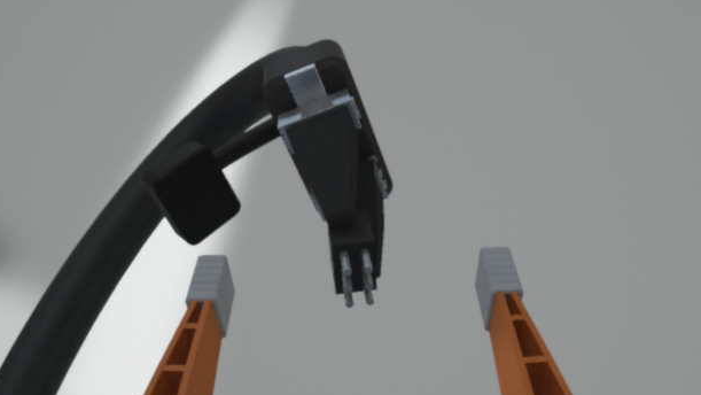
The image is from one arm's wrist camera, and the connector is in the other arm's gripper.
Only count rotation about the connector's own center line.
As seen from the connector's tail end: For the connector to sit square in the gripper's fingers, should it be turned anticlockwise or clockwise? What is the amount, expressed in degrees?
17° clockwise
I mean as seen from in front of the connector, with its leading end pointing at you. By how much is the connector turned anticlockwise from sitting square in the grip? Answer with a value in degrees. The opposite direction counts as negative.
-17
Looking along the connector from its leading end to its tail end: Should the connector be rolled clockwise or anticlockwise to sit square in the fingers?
Anticlockwise
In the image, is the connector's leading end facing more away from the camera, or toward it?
Toward
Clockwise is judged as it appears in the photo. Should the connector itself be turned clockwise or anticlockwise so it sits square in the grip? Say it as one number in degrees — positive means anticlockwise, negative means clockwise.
17
